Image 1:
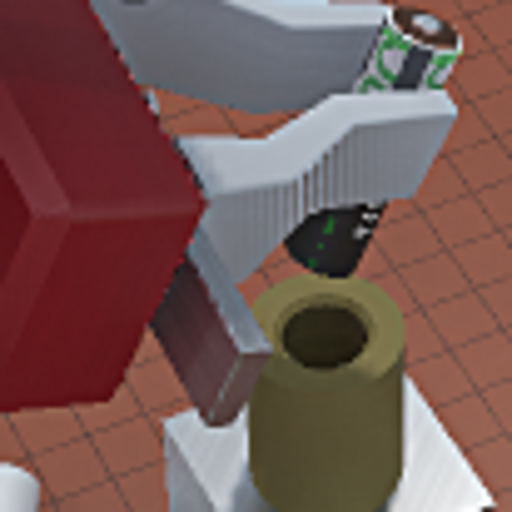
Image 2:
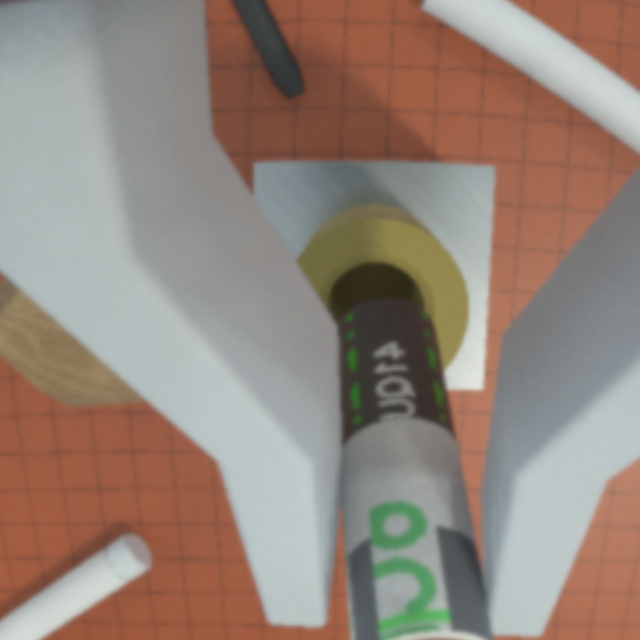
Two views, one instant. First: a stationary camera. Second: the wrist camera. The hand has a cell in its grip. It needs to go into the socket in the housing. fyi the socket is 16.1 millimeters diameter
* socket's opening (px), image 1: (324, 331)
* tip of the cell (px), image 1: (319, 255)
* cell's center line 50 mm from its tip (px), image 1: (425, 27)
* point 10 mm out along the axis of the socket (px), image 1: (323, 295)
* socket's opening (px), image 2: (375, 311)
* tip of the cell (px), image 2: (384, 337)
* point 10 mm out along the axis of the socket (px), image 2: (376, 324)
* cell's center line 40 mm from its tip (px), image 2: (415, 585)
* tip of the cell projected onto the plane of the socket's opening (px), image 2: (380, 310)
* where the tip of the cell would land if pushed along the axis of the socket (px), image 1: (320, 329)

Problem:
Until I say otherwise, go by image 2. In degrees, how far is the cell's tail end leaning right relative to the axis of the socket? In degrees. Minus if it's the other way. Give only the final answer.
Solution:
+3

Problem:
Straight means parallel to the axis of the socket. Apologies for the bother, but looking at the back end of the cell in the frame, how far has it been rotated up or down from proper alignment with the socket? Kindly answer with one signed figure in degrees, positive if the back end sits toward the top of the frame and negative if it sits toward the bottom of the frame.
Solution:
-27°

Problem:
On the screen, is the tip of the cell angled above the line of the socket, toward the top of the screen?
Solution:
Yes

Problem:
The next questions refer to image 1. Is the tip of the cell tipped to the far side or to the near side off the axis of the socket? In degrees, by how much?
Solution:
near side, 16 deg

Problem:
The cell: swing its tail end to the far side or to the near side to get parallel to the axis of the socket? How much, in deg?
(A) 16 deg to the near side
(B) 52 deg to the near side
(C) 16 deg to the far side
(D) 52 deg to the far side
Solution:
A
